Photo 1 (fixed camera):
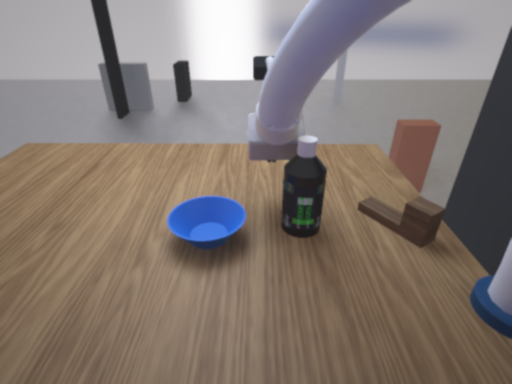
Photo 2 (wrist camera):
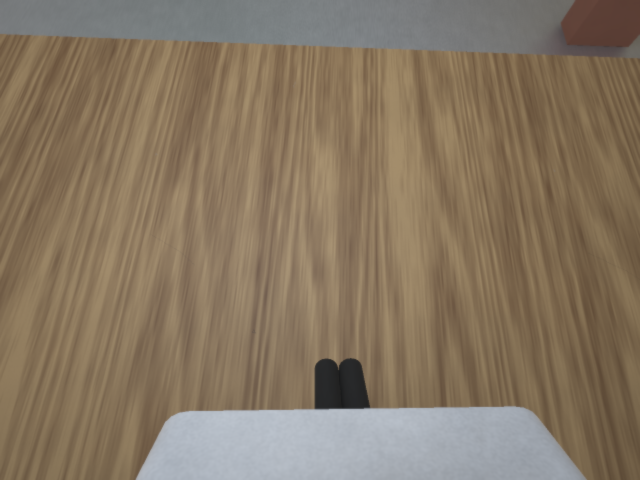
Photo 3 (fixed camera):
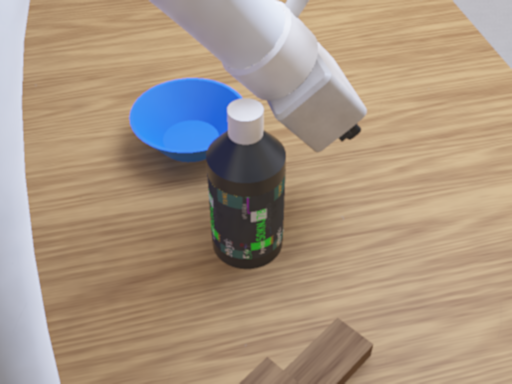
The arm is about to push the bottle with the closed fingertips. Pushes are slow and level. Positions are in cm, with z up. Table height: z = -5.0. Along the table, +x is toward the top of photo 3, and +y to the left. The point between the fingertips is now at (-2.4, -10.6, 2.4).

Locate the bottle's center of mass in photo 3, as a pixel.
(246, 193)
